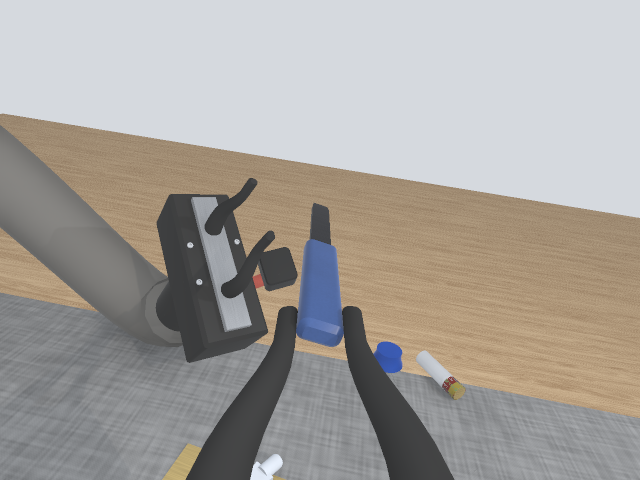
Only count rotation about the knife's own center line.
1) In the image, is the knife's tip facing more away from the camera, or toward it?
away
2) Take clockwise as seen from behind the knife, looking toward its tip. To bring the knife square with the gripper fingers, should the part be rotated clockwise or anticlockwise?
anticlockwise
